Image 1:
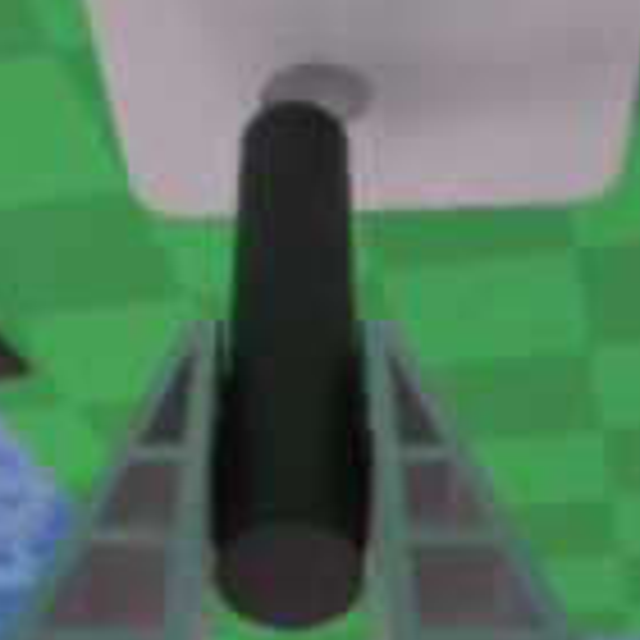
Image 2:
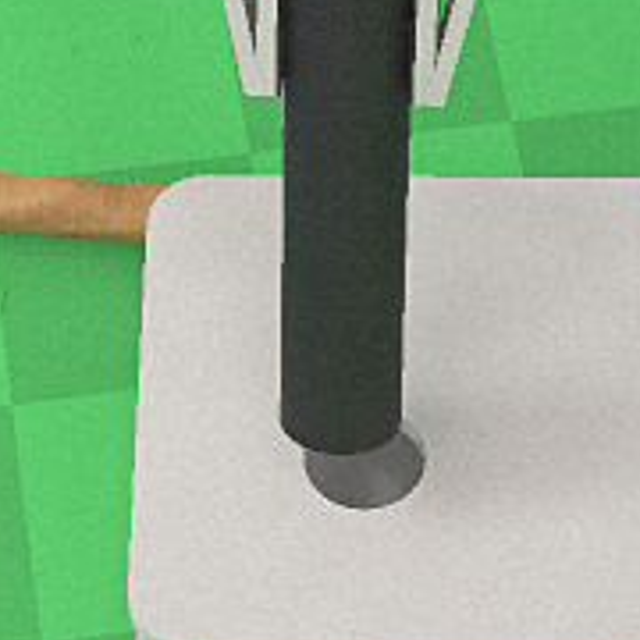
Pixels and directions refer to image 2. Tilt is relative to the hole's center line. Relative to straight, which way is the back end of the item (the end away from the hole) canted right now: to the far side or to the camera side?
Far side
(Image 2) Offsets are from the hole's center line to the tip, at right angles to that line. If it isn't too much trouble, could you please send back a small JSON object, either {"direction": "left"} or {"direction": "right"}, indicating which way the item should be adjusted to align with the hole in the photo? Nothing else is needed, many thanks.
{"direction": "right"}
